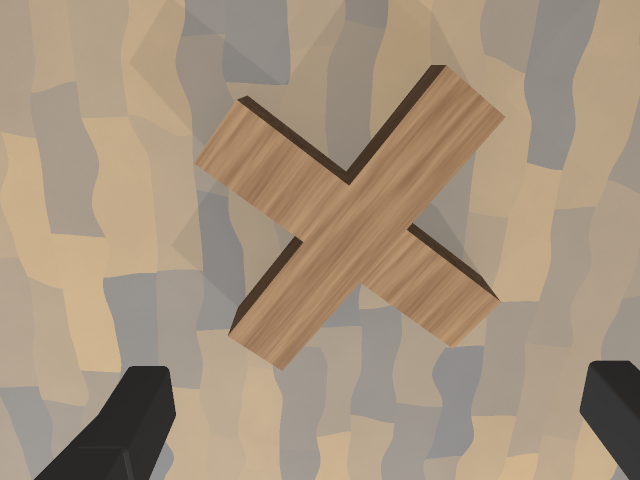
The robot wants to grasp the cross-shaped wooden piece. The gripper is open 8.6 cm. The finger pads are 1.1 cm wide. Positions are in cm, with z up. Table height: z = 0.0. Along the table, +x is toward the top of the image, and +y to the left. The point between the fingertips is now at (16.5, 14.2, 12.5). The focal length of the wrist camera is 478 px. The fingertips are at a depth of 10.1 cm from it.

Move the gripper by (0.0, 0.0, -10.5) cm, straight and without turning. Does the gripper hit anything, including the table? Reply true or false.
false

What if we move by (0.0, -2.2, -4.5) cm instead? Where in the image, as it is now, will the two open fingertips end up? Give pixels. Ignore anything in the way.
(292, 295) and (581, 291)
